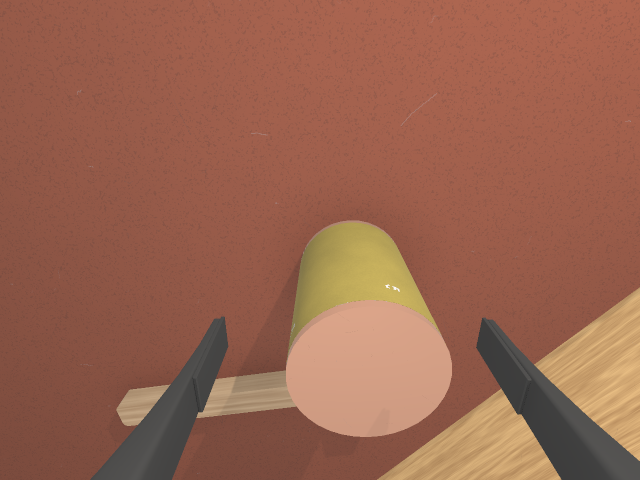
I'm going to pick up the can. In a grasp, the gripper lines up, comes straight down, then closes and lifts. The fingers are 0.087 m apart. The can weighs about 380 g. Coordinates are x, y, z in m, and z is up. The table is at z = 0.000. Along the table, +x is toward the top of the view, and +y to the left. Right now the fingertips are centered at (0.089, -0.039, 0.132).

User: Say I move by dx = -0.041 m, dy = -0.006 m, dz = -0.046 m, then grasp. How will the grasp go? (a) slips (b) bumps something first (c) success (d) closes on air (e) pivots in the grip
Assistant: c

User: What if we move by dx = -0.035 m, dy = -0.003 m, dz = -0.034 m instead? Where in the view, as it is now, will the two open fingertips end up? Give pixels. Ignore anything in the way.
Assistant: (258, 348) and (443, 349)

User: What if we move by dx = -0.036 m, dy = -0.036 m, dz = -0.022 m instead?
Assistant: (328, 368) and (525, 369)

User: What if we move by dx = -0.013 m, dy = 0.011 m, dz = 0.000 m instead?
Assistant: (199, 360) and (441, 361)

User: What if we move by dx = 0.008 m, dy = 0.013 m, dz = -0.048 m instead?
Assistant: (223, 253) and (410, 253)

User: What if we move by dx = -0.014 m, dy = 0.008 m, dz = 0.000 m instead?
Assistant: (209, 364) and (451, 365)

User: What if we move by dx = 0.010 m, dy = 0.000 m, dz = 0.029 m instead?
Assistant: (193, 370) and (532, 372)

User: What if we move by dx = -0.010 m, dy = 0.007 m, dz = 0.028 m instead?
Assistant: (178, 423) and (488, 425)

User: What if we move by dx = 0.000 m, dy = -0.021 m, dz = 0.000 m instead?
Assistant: (287, 331) and (539, 332)
